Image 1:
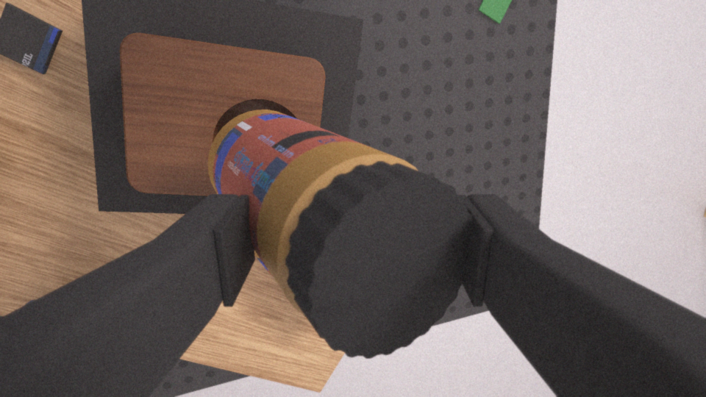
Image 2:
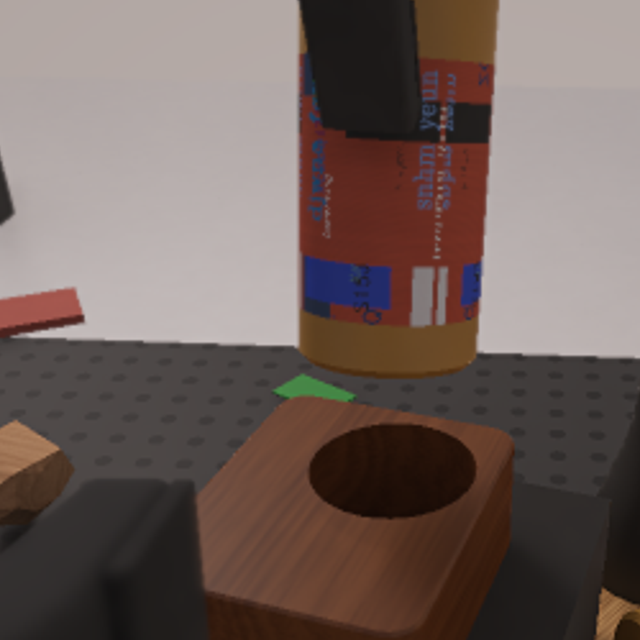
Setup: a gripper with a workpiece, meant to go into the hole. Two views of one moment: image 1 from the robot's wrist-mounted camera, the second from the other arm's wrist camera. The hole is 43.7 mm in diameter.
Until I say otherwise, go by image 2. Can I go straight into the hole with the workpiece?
No. Tilt the workpiece's tail end 4° to the left and 15° nearer to the camera, pivoting on its leading end. Then push it straight in.
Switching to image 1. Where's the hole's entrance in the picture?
(260, 145)
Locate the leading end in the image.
(262, 162)
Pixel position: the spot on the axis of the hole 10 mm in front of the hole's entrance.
(261, 150)
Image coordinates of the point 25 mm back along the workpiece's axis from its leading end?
(283, 179)
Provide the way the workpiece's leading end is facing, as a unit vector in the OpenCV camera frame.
[-0.49, -0.31, 0.82]
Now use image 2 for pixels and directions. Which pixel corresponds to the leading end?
(388, 358)
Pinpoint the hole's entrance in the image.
(392, 467)
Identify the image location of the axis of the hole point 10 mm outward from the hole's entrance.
(391, 435)
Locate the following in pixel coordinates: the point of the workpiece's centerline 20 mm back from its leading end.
(390, 274)
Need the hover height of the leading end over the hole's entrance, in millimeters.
32
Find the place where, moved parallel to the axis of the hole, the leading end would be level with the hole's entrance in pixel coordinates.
(392, 468)
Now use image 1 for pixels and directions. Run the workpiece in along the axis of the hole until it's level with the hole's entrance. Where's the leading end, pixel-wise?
(260, 145)
